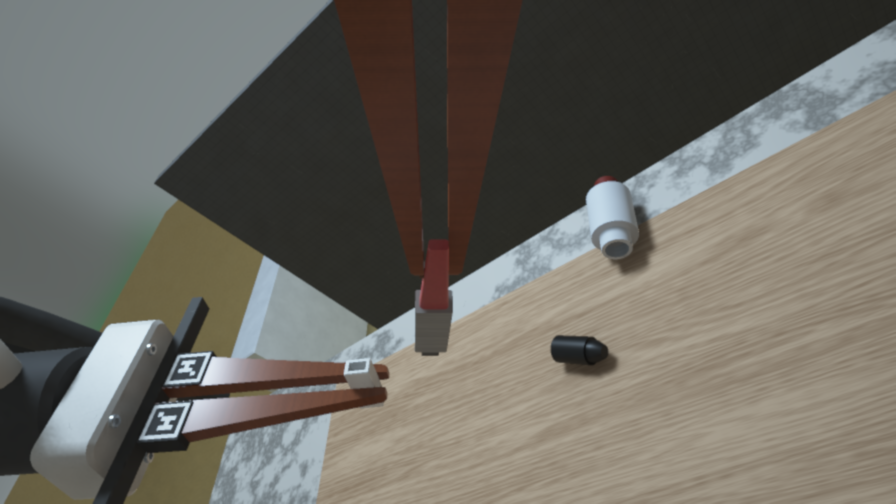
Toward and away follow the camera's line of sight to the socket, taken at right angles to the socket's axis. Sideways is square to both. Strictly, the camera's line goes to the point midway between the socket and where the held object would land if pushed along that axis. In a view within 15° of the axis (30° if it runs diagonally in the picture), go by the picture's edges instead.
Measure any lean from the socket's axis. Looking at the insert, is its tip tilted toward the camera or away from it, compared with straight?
away

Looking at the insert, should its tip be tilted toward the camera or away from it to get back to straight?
toward

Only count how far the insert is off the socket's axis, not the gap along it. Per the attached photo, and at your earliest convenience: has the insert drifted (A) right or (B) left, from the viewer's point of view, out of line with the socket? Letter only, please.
A

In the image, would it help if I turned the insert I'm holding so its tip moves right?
Yes

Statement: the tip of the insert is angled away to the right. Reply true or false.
false

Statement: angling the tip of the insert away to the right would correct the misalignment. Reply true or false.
true
